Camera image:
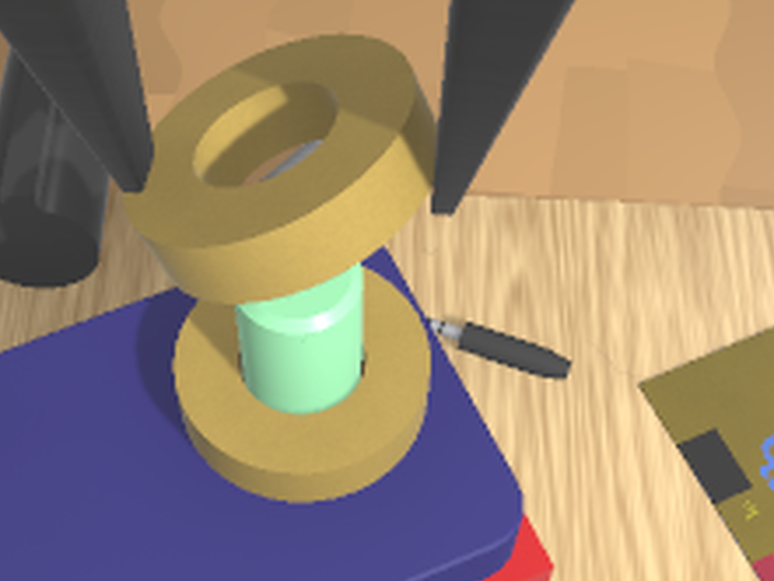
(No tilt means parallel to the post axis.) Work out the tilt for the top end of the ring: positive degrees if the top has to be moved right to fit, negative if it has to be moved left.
+22°

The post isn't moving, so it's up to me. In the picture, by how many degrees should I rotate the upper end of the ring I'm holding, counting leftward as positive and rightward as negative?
-22°

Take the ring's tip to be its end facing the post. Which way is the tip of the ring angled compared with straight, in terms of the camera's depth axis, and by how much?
Toward the camera, 14°

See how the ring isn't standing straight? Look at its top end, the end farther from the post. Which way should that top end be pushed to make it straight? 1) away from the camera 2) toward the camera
2

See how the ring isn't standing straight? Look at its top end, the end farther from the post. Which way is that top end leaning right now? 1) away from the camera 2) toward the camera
1
